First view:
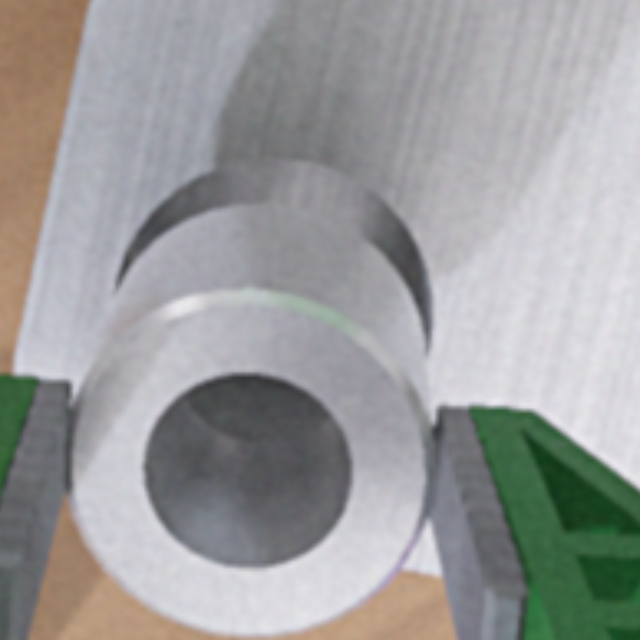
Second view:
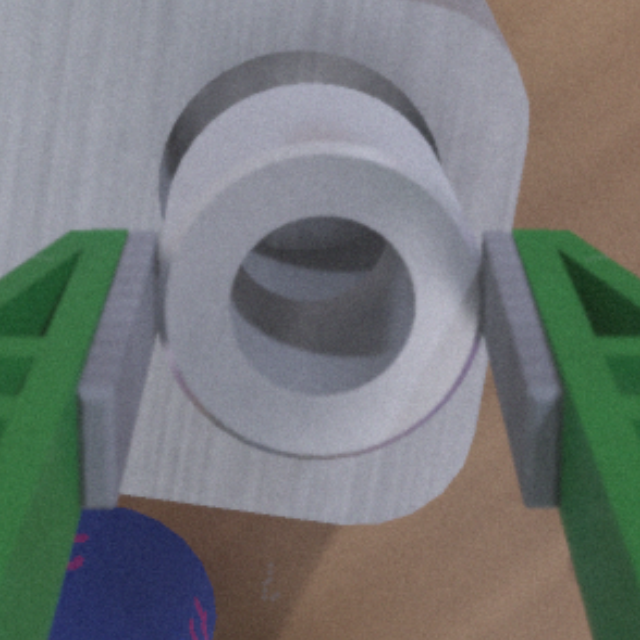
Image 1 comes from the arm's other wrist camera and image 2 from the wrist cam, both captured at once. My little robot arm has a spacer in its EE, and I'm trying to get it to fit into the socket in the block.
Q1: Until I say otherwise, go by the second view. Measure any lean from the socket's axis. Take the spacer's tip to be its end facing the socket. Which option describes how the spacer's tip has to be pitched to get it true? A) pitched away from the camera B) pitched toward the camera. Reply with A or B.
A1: B
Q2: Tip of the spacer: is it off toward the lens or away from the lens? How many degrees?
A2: Away from the lens, 2°
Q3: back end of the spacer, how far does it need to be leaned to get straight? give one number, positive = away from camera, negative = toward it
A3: +2°
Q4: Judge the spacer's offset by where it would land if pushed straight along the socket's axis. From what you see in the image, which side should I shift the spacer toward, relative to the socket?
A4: The left
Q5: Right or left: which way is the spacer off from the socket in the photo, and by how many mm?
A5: Right, 0.8 mm
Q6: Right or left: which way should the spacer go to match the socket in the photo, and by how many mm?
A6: Left, 0.8 mm
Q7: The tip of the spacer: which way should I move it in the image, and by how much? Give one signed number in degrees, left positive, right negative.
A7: -3°
